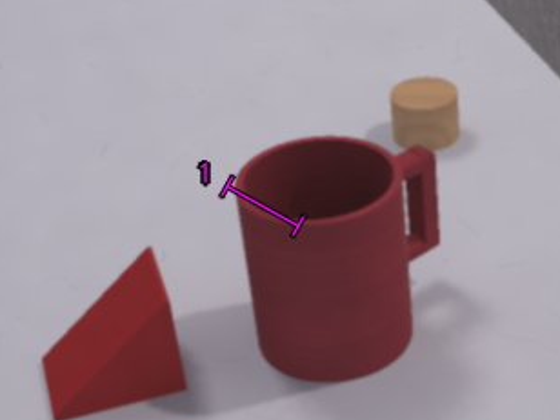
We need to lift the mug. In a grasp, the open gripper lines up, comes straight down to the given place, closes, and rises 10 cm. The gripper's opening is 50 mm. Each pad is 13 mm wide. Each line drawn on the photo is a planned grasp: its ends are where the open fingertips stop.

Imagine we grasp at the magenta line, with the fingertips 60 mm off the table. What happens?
It's held firmly, and lifts cleanly.
